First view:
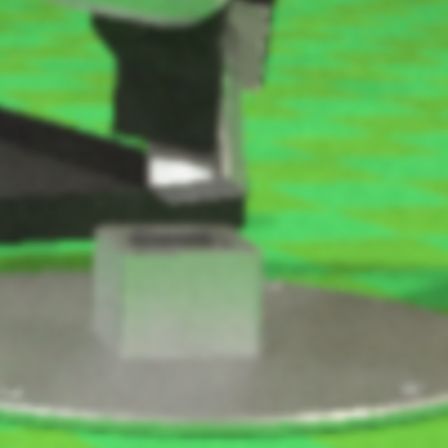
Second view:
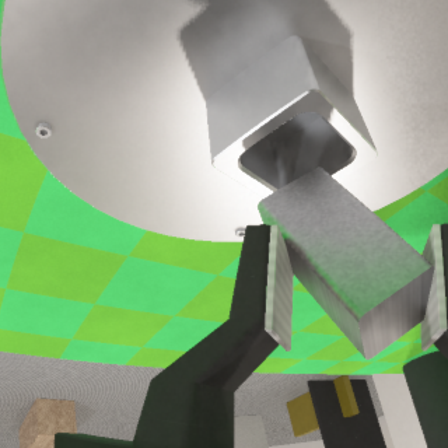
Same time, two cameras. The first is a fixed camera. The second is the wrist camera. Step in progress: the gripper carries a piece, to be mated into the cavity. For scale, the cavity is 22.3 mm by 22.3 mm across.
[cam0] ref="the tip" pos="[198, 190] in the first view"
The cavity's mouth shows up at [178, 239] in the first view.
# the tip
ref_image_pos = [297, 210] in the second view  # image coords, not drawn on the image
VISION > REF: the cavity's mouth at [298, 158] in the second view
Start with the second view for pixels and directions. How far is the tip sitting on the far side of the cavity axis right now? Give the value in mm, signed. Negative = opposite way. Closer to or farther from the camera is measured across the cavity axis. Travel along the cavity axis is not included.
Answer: 4.7
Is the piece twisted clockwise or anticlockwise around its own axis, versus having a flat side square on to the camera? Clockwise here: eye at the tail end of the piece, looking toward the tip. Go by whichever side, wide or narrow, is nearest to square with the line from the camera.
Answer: Clockwise
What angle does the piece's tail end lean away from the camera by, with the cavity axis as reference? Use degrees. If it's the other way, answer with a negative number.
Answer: -10
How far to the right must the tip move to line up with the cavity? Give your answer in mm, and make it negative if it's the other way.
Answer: 3.5
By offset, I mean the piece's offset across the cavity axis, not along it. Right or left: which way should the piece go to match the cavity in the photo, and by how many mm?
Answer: Right, 3.5 mm
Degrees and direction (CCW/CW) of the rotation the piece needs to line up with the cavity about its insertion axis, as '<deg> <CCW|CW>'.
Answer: 29 CCW
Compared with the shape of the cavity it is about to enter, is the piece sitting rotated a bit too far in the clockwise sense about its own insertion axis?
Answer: Yes
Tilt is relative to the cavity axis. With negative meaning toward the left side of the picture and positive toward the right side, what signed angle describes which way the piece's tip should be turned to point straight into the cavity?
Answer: +21°
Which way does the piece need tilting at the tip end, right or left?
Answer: Right
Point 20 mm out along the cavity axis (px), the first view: [181, 147]
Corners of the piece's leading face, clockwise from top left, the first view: [146, 185], [227, 176], [249, 194], [169, 203]
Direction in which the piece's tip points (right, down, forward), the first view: [0.02, 0.96, -0.27]
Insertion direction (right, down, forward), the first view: [-0.02, 0.99, 0.14]
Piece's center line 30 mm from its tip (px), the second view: [376, 292]
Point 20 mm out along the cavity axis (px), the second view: [317, 225]
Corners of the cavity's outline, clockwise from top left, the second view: [233, 162], [310, 108], [359, 156], [289, 199]
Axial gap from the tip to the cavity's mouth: 11.6 mm
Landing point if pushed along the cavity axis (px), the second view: [288, 174]
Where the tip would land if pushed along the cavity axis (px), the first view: [196, 243]
